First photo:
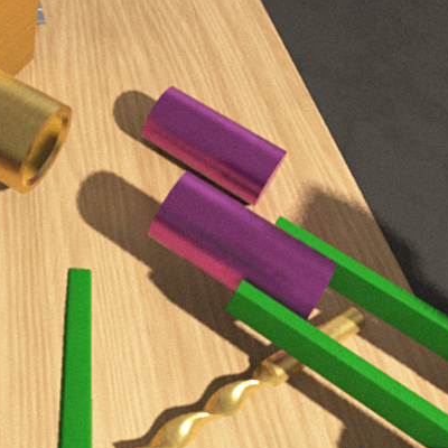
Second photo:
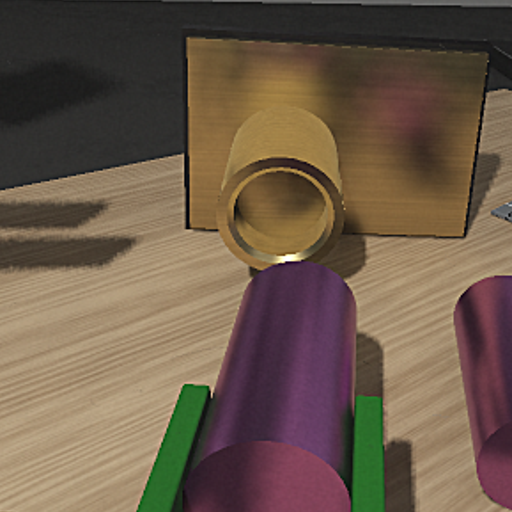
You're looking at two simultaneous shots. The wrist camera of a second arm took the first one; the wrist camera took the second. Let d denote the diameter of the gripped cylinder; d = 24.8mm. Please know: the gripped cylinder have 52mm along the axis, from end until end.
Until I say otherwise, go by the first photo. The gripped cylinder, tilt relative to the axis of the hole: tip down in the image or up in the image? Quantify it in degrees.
Up, 4°
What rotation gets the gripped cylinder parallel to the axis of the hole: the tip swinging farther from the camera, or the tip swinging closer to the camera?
Closer
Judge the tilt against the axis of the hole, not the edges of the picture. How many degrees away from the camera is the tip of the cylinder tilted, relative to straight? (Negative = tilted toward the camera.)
3°
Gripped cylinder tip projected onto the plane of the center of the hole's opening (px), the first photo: (53, 141)
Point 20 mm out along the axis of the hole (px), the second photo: (278, 252)
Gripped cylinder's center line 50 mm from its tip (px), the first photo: (309, 293)
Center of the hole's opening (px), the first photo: (46, 149)
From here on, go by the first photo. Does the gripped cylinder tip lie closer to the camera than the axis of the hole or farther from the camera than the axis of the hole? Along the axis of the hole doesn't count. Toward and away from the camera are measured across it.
Farther
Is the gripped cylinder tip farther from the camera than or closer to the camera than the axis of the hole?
Farther
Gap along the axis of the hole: 45 mm
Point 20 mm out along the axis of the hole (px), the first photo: (95, 176)
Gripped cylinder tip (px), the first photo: (168, 203)
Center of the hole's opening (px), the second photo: (280, 217)
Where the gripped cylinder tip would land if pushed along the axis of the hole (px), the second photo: (299, 218)
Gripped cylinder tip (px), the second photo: (298, 312)
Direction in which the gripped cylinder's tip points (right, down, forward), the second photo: [0.01, -0.38, 0.93]
